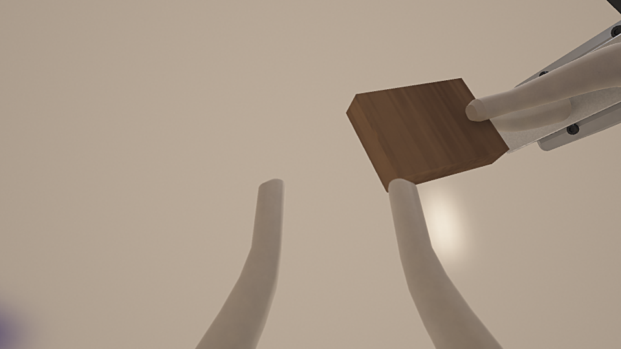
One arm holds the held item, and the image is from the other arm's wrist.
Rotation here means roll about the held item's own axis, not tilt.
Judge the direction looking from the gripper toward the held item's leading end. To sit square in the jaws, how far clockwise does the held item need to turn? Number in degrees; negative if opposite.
-11.9
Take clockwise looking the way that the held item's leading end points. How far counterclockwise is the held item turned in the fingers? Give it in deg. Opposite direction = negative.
-11.9
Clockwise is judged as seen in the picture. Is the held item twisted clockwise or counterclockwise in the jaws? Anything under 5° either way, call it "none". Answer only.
counterclockwise
